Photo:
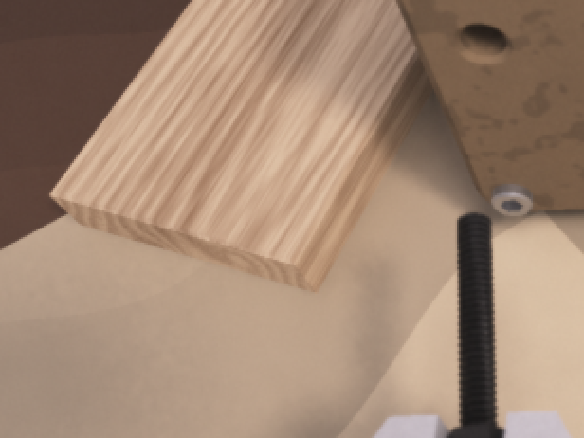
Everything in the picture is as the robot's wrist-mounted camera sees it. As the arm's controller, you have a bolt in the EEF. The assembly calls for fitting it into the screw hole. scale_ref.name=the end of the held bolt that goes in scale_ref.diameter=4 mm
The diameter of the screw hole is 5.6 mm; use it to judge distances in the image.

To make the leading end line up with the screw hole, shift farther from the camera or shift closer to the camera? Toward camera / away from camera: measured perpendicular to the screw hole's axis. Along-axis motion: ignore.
Closer
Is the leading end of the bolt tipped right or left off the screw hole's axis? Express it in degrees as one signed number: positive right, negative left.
-6
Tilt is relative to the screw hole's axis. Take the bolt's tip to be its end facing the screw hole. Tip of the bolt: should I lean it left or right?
Right.
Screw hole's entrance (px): (483, 44)
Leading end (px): (474, 221)
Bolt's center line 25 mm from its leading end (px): (478, 423)
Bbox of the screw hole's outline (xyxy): [459, 28, 506, 60]
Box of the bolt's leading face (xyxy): [457, 211, 491, 230]
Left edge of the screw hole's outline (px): (459, 40)
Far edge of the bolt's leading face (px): (473, 230)
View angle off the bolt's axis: 57 degrees
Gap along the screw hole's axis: 23 mm
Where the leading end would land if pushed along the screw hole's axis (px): (490, 63)
